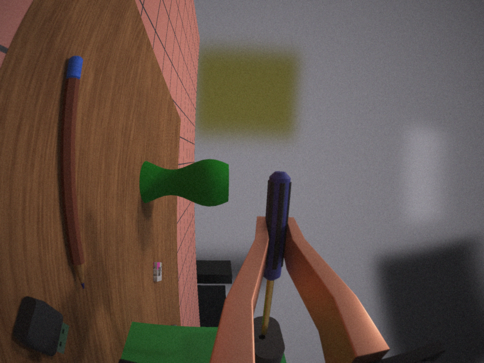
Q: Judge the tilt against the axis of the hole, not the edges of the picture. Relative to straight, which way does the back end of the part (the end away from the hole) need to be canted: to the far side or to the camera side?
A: Camera side
